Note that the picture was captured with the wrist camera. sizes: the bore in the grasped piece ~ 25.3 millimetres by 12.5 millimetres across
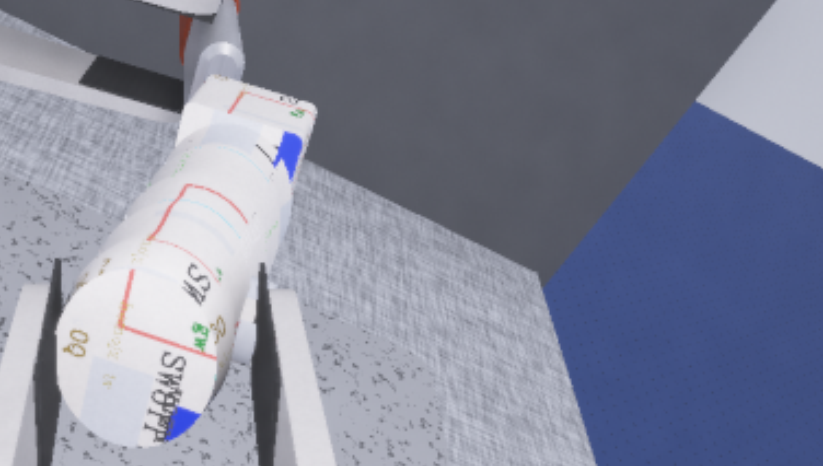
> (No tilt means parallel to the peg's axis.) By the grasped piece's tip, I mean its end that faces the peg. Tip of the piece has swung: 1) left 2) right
2
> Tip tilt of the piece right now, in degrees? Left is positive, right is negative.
-14.4°
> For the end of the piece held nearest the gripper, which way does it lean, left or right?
left
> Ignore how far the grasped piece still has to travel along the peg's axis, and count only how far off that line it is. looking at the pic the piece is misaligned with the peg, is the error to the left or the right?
to the right
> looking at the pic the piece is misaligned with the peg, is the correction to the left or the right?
to the left
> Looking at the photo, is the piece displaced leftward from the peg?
No
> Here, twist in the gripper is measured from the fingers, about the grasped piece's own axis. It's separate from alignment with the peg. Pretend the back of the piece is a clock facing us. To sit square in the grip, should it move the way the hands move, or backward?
It should move backward, 11.1°.
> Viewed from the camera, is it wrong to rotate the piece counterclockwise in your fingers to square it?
No
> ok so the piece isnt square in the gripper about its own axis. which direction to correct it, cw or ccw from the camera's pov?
ccw
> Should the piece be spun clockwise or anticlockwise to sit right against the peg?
clockwise
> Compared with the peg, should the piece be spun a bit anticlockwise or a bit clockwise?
clockwise
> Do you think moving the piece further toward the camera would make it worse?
Yes
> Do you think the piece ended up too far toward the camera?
Yes
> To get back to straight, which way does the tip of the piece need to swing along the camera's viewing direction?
Toward the camera
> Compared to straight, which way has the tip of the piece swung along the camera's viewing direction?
Away from the camera
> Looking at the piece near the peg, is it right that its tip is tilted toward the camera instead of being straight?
No
